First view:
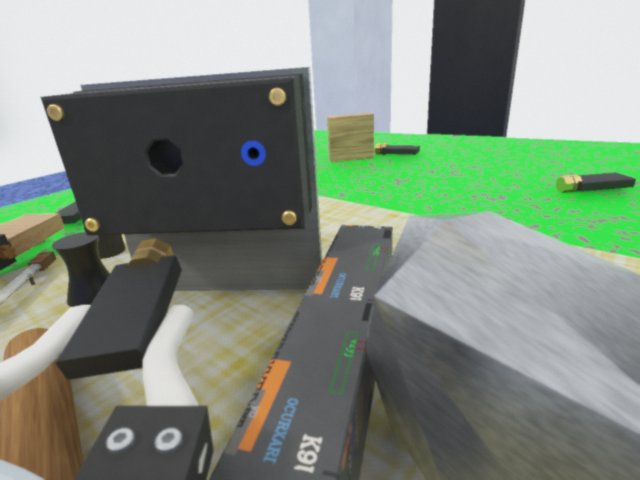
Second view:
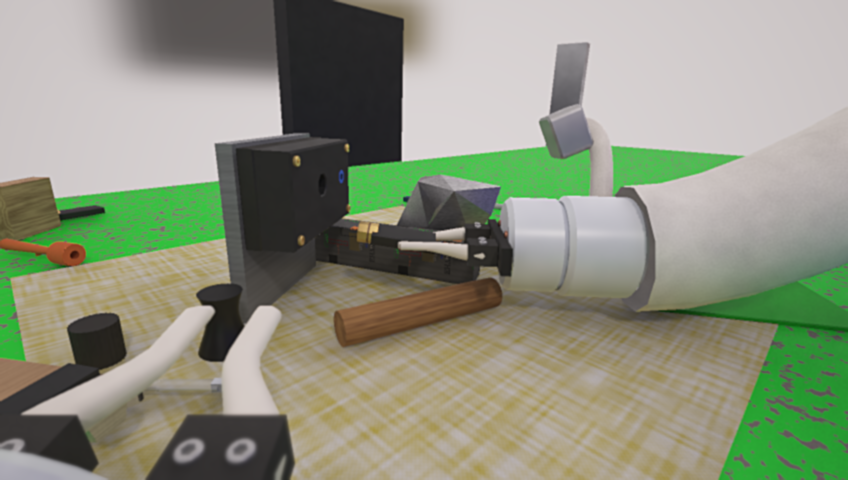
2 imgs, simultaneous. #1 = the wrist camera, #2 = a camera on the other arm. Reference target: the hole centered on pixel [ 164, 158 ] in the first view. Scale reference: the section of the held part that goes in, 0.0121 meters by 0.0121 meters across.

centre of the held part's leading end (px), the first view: (155, 253)
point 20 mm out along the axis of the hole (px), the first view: (137, 172)
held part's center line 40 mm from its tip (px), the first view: (114, 338)
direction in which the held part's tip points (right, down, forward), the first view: [-0.07, -0.53, 0.85]
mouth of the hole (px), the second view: (322, 184)
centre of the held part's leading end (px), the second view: (358, 231)
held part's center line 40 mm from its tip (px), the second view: (421, 241)
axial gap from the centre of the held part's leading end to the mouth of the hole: 22.1 mm
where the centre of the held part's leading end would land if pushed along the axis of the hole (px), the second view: (324, 228)
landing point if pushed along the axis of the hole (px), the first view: (180, 228)
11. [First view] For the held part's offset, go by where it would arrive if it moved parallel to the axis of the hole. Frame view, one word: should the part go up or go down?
up
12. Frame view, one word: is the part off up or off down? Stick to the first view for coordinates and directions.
down
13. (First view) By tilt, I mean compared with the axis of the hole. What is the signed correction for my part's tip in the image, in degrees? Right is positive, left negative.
9°
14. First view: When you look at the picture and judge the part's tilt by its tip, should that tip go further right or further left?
The tip should go further right.
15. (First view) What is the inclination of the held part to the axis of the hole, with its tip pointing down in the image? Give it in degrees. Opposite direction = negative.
-7
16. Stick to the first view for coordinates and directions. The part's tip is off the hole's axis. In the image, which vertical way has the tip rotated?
Up
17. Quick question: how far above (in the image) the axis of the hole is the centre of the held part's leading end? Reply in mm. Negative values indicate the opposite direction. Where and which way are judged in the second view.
-27.0
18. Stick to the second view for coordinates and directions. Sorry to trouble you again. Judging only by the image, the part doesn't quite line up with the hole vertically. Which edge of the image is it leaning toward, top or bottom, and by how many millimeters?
Bottom, 27.0 mm
